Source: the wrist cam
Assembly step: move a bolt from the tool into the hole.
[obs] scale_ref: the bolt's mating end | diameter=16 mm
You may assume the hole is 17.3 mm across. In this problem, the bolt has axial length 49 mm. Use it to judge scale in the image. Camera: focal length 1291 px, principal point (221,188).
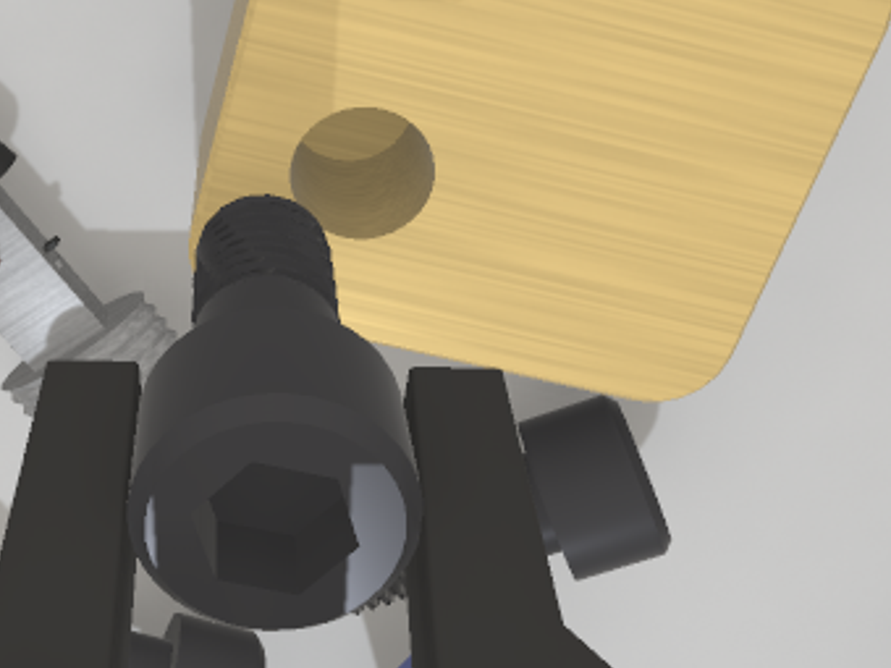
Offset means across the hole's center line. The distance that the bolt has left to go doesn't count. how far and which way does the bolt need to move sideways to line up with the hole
12.4 mm right
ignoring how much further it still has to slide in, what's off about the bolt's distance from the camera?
it's too far
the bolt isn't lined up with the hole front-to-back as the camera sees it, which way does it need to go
forward, toward the camera
